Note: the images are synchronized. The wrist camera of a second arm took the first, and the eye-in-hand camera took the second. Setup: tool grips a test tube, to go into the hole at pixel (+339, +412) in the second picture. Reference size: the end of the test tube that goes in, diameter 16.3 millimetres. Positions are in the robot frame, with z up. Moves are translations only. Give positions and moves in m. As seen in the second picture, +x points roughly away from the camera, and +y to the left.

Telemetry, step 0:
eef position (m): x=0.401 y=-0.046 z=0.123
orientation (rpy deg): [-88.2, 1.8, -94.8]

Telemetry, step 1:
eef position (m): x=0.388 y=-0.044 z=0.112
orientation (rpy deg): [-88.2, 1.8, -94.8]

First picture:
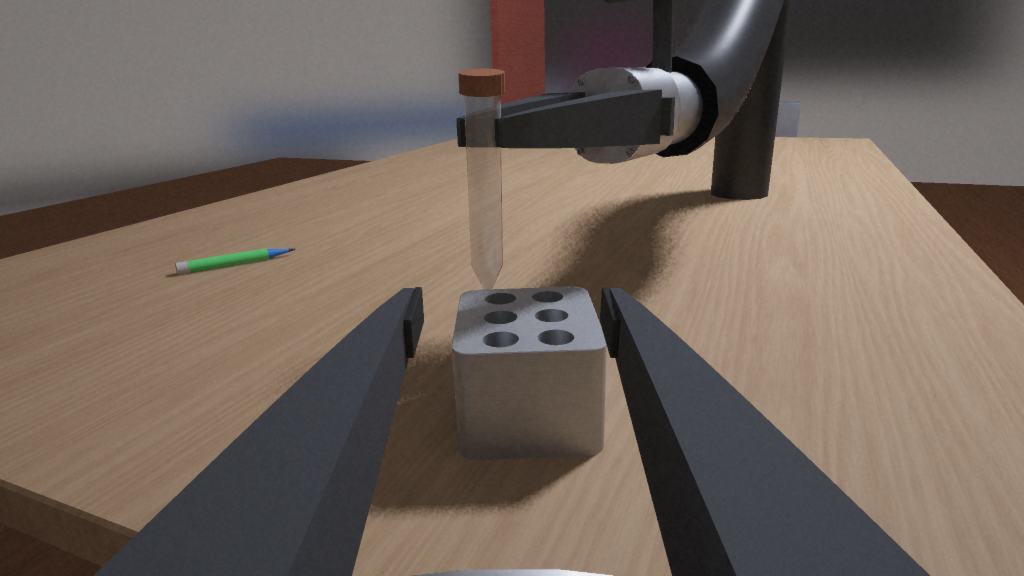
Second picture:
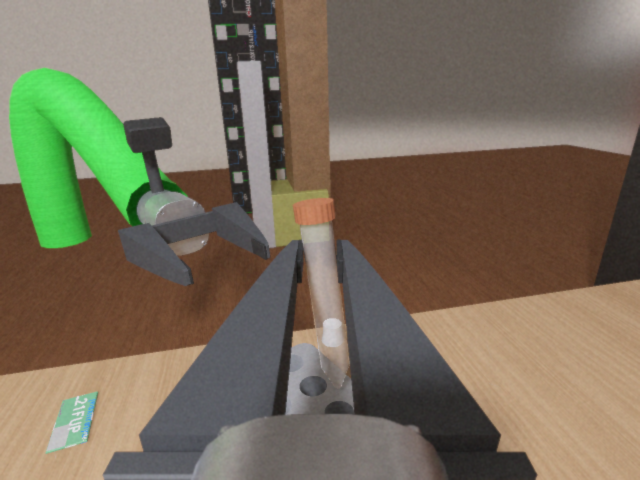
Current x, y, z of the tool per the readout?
x=0.388 y=-0.044 z=0.112

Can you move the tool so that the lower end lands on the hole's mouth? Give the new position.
x=0.377 y=-0.043 z=0.103

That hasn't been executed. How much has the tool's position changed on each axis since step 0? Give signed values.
x=-0.013 y=0.002 z=-0.011
